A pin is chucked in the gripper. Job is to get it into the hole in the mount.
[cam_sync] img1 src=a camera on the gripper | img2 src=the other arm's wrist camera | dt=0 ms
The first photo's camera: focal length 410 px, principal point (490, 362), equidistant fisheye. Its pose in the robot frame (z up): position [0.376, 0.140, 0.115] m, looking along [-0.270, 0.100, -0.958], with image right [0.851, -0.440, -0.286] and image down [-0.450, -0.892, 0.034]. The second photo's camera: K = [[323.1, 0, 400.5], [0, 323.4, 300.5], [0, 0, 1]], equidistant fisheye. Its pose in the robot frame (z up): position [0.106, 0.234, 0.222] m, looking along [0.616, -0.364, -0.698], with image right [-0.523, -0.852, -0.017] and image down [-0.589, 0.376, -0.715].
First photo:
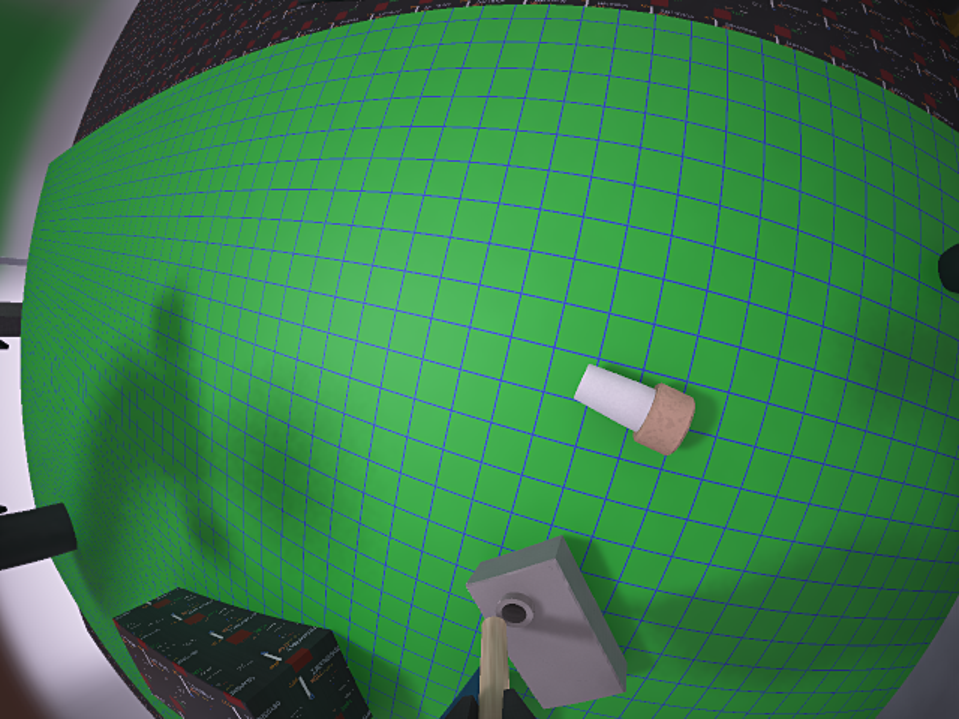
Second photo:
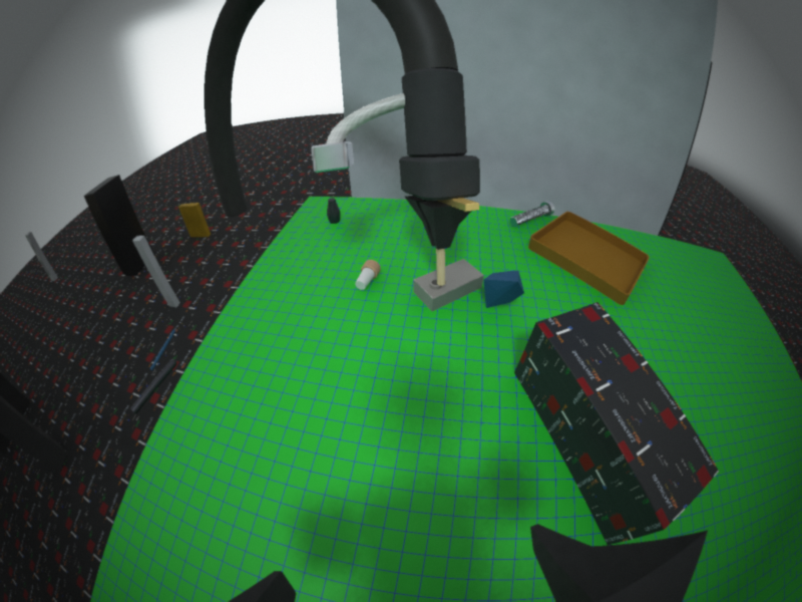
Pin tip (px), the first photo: (494, 625)
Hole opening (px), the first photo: (513, 613)
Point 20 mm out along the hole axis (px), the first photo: (498, 648)
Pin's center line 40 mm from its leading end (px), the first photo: (494, 704)
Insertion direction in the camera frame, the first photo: [0.29, -0.03, 0.96]
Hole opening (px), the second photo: (435, 282)
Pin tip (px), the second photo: (441, 283)
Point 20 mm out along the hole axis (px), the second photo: (436, 267)
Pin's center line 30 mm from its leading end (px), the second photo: (440, 256)
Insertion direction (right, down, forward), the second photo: [0.02, 0.72, 0.70]
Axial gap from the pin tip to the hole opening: 3.3 mm
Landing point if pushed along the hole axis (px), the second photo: (441, 286)
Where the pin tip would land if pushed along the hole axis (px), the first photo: (496, 620)
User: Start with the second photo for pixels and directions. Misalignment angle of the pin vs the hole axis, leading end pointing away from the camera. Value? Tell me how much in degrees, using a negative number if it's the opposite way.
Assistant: -16
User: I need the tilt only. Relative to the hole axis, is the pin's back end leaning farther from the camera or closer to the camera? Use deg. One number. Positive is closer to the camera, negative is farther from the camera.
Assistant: -16
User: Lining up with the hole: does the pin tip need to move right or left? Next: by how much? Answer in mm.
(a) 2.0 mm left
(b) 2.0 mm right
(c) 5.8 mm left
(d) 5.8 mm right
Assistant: c
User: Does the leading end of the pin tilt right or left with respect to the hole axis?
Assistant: Right
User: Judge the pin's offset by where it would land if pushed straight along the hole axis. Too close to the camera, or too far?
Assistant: Too close.
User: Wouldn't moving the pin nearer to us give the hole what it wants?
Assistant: No
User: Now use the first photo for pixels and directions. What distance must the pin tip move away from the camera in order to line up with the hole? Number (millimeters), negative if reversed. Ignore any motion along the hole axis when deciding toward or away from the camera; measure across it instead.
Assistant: -6.2
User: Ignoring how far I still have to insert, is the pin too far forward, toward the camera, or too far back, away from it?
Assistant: It's too far back.
